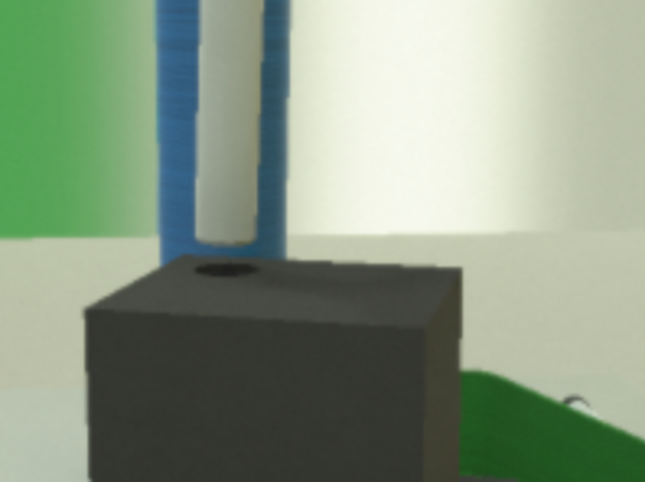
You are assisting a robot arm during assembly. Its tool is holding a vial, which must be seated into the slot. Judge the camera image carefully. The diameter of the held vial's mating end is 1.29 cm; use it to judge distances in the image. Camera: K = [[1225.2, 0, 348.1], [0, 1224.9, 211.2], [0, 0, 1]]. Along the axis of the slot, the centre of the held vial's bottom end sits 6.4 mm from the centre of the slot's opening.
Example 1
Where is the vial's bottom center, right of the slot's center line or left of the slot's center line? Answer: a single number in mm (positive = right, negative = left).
-0.2
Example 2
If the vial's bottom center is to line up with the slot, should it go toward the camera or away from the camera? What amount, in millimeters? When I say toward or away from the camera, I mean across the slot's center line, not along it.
Can't tell exactly from this view: somewhere between 5.0 mm toward and 10.0 mm away. I'd look again from closer, or from another side.
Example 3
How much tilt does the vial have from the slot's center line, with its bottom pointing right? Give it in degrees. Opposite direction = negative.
-2.3
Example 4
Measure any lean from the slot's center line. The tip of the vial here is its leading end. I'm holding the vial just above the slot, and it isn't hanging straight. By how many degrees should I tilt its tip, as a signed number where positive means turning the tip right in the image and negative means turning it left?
2.3°
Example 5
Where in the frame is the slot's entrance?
(226, 269)
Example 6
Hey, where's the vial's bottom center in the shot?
(225, 241)
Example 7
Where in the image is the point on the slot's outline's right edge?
(260, 269)
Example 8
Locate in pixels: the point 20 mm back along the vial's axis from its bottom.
(227, 147)
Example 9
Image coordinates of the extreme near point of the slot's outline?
(226, 276)
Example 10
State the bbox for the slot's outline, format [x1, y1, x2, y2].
[193, 263, 260, 276]
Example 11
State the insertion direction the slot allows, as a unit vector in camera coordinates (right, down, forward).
[0.00, 0.99, 0.16]
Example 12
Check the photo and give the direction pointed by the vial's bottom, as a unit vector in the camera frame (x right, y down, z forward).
[-0.04, 0.99, 0.15]
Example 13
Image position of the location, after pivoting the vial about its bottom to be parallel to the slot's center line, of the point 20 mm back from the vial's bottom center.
(224, 147)
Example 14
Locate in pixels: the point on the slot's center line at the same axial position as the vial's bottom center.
(226, 240)
